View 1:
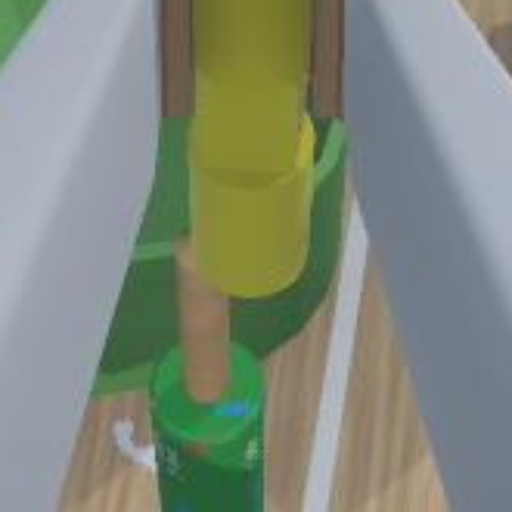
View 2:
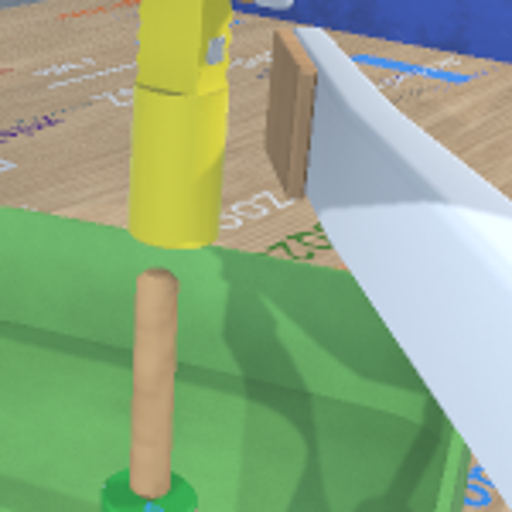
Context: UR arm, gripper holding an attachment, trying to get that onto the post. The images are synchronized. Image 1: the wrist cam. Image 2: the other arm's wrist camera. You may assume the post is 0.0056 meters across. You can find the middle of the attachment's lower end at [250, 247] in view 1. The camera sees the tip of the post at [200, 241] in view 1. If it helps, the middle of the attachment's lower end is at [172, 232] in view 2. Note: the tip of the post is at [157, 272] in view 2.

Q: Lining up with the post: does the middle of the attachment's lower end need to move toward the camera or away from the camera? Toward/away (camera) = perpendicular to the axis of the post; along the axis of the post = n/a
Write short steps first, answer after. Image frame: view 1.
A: View 1: lower end at [250, 247], post at [200, 241]
View 2: lower end at [172, 232], post at [157, 272]
Let g be the gap along the axis, d the offset away from view 1's camera, and s the offset to the right in view 1
s ≈ 4.9 mm
In view 1 it looks -0.7 mm out along the axis: 0.5 g + 0.87 d - 0.02 s = -0.7
In view 2 it looks 5.0 mm out along the axis: 0.91 g + 0.37 d - 0.19 s = 5.0
Solving: g = 8.9 mm, d = -5.8 mm
Answer: Away
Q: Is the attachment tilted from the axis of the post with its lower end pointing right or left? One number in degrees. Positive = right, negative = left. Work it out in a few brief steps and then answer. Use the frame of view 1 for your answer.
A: Lower end at [250, 247]
30 mm back along its center line: [251, 60]
If it were straight, that would be at [249, 67]
The difference has a component of 2.0 px right
At about 11.93 px/mm, that's 2.0 / 11.93 = 0.2 mm
Its upper end leans asin(0.2 / 30) = 0° that way
Answer: 0
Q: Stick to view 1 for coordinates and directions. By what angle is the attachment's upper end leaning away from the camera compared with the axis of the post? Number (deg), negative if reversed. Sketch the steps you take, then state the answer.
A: Lower end at [250, 247]
30 mm back along its center line: [251, 60]
If it were straight, that would be at [249, 67]
The difference has a component of 6.6 px away from the camera
At about 9.8 px/mm, that's 6.6 / 9.8 = 0.7 mm
Its upper end leans asin(0.7 / 30) = 1° that way, so its lower end points toward the camera
Answer: 1
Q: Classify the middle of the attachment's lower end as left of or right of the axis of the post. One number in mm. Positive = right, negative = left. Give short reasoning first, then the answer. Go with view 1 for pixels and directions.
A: Lower end at [250, 247], post at [200, 241]
Gap along the axis ≈ 8.9 mm
Pushed straight on, it lands at [250, 291]
Its miss has a component of 48.3 px right
Scale that way ≈ 9.9 px/mm
Offset = 48.3 / 9.9 = 4.9 mm
Answer: 4.9
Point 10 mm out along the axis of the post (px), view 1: [198, 190]
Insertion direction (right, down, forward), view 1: [0.00, 0.65, 0.76]
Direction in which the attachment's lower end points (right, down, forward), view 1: [0.00, 0.67, 0.75]
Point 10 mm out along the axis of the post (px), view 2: [160, 201]
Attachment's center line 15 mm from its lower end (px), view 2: [179, 115]
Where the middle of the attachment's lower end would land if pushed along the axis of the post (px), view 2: [170, 298]
